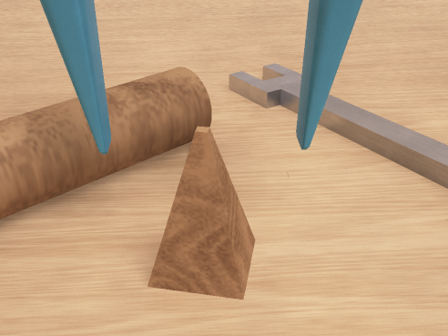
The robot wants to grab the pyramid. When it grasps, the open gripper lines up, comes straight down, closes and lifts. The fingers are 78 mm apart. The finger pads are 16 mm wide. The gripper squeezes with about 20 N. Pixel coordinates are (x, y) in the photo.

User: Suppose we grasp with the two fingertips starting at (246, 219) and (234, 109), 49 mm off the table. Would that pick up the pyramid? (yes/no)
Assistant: no
